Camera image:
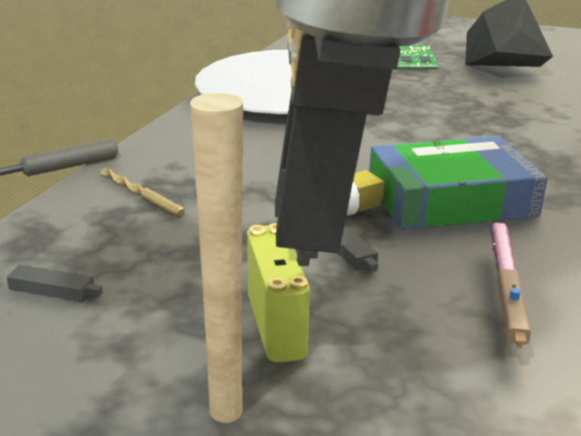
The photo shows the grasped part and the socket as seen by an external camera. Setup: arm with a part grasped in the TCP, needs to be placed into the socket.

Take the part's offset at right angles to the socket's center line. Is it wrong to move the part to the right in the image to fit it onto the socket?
Yes

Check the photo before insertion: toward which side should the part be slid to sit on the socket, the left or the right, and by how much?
The left, 8 mm

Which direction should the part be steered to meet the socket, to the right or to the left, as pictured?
It should be steered to the left.

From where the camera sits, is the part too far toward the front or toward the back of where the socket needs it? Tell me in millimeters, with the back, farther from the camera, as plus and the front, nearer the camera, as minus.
-12 mm

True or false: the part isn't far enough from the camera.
True

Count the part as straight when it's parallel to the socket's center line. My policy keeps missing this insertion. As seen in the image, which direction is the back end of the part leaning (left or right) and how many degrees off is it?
Right, 6.8 degrees

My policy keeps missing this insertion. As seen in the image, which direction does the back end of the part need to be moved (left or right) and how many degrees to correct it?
Left, 6.8 degrees

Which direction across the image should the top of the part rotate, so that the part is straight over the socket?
Left
